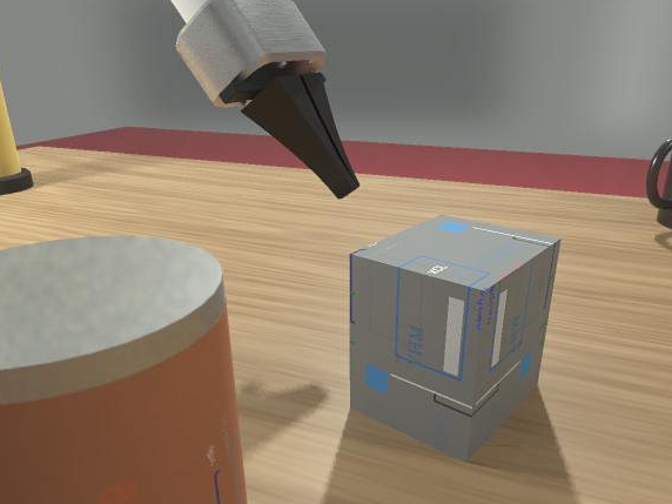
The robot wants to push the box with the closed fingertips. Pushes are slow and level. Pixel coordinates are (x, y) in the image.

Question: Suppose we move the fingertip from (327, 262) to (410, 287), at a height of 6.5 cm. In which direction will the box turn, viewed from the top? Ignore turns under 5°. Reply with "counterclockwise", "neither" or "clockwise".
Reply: counterclockwise
